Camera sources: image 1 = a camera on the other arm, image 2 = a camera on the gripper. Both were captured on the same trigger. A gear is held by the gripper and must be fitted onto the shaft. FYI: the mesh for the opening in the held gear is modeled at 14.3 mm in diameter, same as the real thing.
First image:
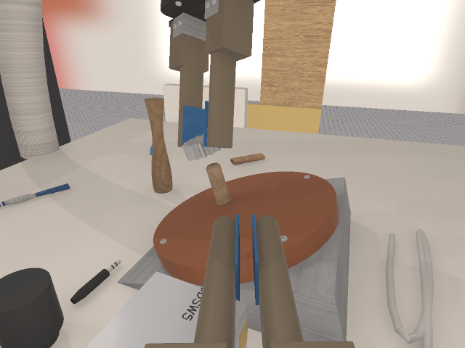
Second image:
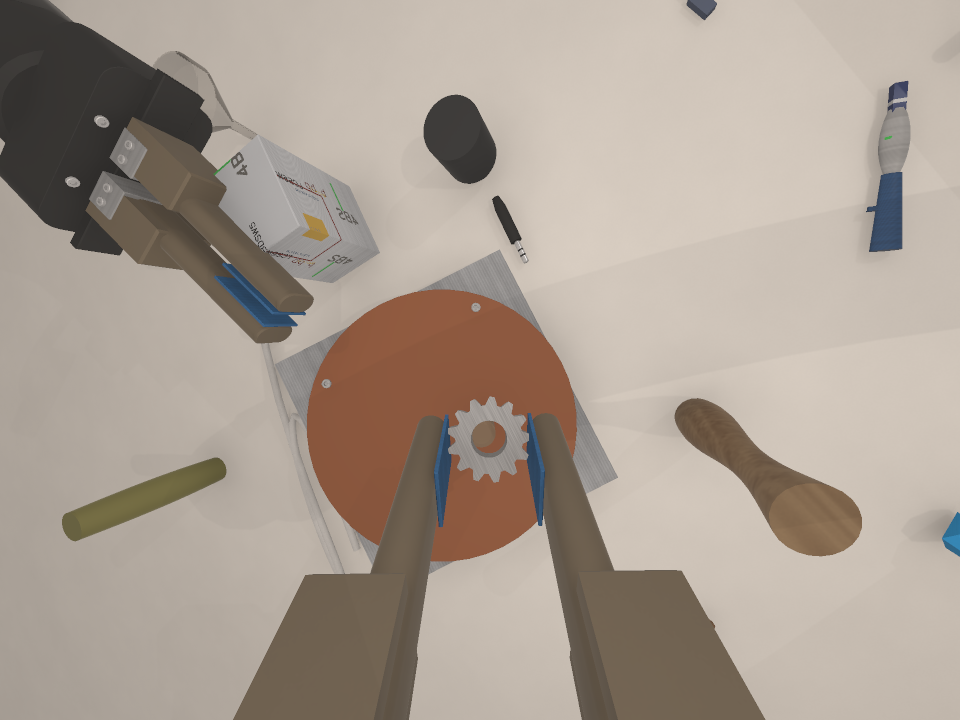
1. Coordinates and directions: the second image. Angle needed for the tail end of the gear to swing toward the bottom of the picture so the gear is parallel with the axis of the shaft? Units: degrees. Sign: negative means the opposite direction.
5

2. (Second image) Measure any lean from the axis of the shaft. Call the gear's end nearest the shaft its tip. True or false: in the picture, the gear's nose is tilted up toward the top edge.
False

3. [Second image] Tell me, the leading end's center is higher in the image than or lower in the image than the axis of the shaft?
higher

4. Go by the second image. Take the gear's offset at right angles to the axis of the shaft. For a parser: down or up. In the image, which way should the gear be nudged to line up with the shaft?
down
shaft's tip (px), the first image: [212, 164]
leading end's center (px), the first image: [205, 152]
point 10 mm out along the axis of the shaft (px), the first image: [209, 153]
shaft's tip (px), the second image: [481, 433]
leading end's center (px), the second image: [488, 436]
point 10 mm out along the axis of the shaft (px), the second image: [481, 437]
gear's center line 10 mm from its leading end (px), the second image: [488, 438]
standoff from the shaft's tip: 11.7 mm
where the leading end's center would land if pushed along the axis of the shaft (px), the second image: [488, 431]
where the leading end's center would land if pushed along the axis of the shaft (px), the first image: [209, 164]

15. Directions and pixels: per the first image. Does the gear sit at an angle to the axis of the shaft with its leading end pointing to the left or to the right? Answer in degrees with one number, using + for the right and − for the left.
4

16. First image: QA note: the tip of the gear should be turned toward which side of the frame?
Left

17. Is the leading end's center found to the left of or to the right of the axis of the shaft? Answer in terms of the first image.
left

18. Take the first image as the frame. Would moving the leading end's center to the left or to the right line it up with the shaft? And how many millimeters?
2.6 mm right
